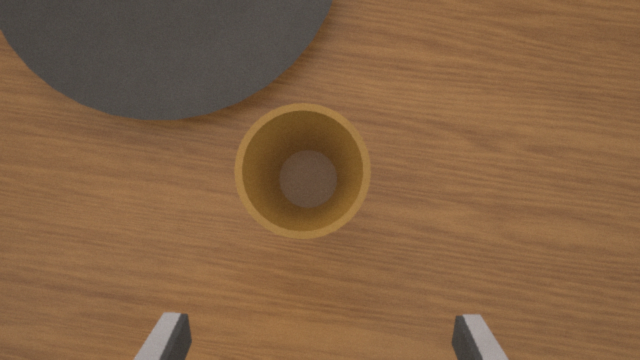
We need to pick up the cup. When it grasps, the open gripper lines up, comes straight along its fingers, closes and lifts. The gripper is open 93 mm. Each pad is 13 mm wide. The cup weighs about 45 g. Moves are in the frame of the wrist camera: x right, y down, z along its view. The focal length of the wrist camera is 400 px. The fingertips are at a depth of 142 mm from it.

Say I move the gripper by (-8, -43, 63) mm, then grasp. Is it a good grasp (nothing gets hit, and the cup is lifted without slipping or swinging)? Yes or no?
Yes

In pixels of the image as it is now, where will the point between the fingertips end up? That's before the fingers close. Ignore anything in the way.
(306, 198)

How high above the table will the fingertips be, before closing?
60 mm

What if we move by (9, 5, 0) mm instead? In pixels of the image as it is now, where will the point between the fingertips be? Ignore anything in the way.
(347, 342)

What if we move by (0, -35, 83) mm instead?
(320, 211)

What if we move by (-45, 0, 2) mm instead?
(195, 325)
